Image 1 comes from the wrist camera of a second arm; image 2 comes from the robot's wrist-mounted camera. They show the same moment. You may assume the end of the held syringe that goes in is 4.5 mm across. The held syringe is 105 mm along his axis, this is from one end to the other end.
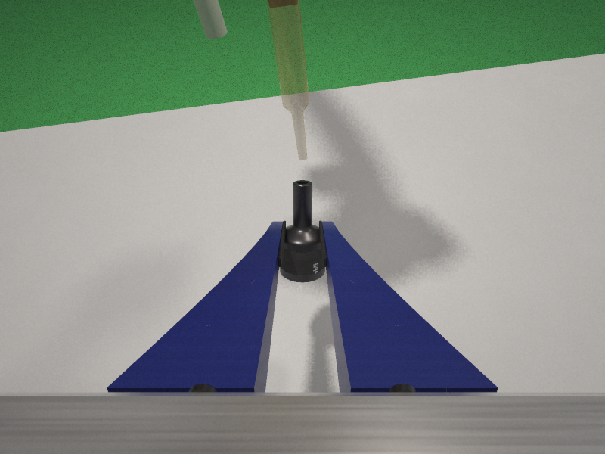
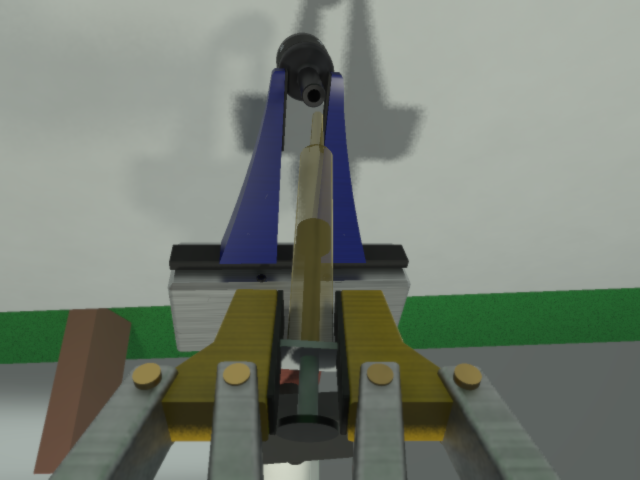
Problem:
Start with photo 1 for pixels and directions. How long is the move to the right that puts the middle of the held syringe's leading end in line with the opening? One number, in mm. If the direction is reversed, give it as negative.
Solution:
0
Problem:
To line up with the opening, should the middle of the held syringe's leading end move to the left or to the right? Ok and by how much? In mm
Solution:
0 mm
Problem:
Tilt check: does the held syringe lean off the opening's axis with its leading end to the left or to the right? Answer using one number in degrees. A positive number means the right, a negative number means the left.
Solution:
7
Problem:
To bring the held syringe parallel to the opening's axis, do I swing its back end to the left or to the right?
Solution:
right
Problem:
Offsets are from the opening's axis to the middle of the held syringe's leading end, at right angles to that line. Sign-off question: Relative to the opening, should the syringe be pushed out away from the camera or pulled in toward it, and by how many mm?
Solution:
Out away from the camera, 3 mm
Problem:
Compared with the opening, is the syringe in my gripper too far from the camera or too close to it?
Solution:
It's too close to the camera.
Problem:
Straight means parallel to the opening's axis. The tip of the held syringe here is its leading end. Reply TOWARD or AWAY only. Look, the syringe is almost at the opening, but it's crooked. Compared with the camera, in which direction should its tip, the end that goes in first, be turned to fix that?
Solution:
TOWARD
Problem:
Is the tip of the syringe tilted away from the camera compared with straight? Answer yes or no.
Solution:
yes
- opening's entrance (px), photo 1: (302, 182)
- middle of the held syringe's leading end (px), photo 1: (303, 158)
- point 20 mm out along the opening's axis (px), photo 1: (302, 136)
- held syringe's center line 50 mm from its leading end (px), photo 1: (285, 16)
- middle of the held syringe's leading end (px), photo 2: (317, 115)
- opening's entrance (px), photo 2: (313, 95)
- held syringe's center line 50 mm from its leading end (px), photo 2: (314, 222)
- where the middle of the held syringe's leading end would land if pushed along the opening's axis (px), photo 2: (313, 104)
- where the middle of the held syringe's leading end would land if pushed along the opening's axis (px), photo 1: (303, 184)
